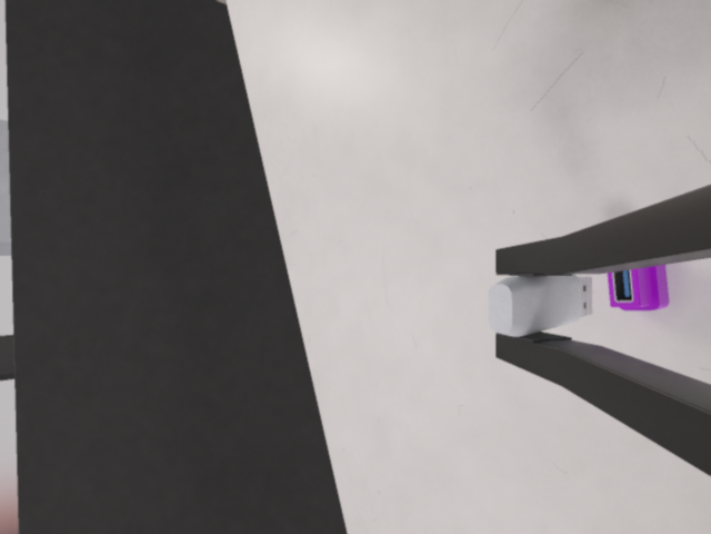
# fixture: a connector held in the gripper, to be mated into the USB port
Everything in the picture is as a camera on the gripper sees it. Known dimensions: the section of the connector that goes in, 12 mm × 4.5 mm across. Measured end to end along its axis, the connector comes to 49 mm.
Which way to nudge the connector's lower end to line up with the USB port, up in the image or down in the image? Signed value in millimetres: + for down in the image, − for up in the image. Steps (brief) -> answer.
Tip at [585, 295], USB port at [622, 283]
Gap along the axis ≈ 26.8 mm
Pushed straight in, it lands at [617, 291]
Its miss has a component of 8.0 px down in the image
Scale that way ≈ 2.82 px/mm
Offset = 8.0 / 2.82 = 2.8 mm
Answer: -2.8

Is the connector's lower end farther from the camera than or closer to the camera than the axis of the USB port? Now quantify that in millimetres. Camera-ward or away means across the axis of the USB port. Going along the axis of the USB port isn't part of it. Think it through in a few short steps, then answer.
Tip at [585, 295], USB port at [622, 283]
Gap along the axis ≈ 26.8 mm
Pushed straight in, it lands at [617, 291]
Its miss has a component of 5.9 px farther from the camera
Scale that way ≈ 3.06 px/mm
Offset = 5.9 / 3.06 = 1.9 mm
Answer: Farther, 1.9 mm

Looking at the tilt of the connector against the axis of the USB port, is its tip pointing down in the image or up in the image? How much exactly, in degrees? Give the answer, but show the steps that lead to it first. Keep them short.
Tip at [585, 295]
30 mm back along its center line: [538, 302]
If it were straight, that would be at [537, 300]
The difference has a component of 2.0 px down in the image
At about 3.65 px/mm, that's 2.0 / 3.65 = 0.5 mm
Its rear end leans asin(0.5 / 30) = 1° that way, so its tip points up in the image
Answer: Up, 1°

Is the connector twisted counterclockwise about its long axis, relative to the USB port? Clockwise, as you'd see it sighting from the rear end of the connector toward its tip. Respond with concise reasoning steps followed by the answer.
Across its tip, its midline runs from [584, 276] to [585, 314]
Matched to the USB port, that would run from [583, 276] to [587, 314]
So it's rolled about 5° clockwise
Answer: No
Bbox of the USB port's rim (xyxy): [612, 264, 632, 301]
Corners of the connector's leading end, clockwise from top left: [577, 276], [592, 276], [592, 314], [578, 313]
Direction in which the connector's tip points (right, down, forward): [0.77, -0.03, 0.64]
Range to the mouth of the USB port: 18.4 cm
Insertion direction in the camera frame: [0.77, -0.01, 0.64]
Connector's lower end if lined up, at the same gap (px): [590, 285]
